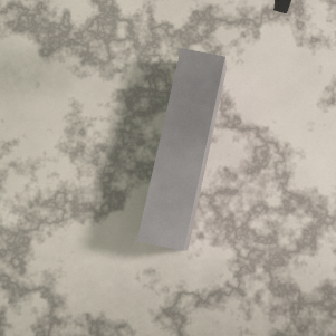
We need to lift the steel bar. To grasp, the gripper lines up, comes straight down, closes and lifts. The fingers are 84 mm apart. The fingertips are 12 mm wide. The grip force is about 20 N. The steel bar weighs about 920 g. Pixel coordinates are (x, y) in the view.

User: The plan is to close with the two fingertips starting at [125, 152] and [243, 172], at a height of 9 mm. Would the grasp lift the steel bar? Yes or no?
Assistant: Yes
